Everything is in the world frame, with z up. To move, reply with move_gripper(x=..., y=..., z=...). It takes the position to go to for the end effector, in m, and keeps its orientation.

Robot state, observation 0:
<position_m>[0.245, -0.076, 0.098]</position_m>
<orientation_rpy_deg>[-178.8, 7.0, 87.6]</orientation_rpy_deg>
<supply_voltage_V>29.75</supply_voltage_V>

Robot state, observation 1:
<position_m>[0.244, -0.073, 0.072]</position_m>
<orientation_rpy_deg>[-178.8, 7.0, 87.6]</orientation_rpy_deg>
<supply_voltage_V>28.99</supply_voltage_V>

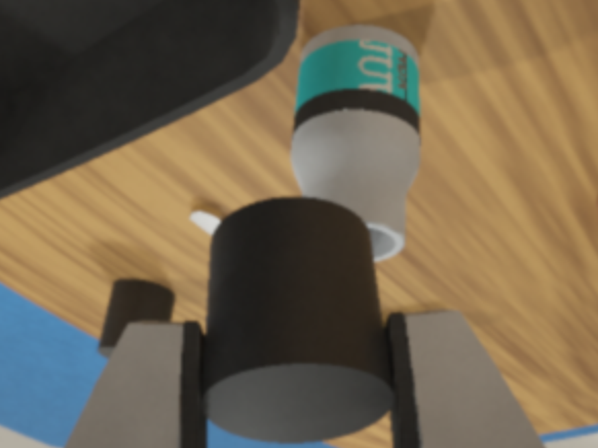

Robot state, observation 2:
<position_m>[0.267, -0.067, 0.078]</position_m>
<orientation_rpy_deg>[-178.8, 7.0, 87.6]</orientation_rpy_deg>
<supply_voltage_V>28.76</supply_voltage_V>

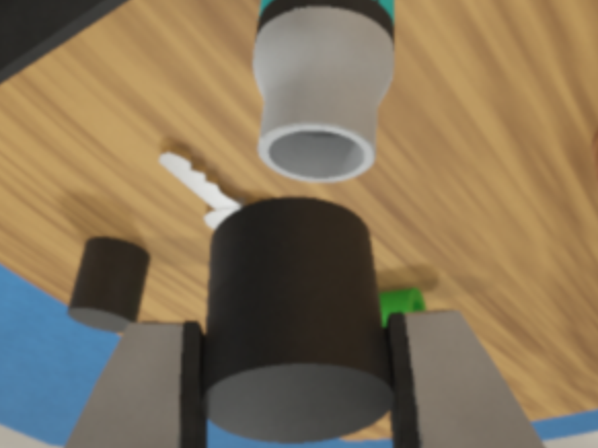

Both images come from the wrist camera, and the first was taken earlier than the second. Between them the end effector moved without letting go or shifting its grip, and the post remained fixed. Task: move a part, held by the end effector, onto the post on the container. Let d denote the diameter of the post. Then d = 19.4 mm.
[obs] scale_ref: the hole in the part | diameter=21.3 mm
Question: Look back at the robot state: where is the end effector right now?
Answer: [0.267, -0.067, 0.078]
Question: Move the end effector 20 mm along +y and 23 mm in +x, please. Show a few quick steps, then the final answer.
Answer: Now at [0.267, -0.067, 0.078]
Move by [0.023, 0.020, 0.000]
x: 0.267 + 0.023 = 0.290
y: -0.067 + 0.020 = -0.047
z: 0.078 + 0.000 = 0.078
Final answer: move_gripper(x=0.290, y=-0.047, z=0.078)
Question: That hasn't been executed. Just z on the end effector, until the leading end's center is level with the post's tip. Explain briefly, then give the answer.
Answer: Now at [0.267, -0.067, 0.078]
Move by [0.000, 0.000, -0.018]
x: 0.267 + 0.000 = 0.267
y: -0.067 + 0.000 = -0.067
z: 0.078 - 0.018 = 0.060
Final answer: move_gripper(x=0.267, y=-0.067, z=0.060)
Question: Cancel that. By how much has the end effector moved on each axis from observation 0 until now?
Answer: [0.022, 0.009, -0.020]
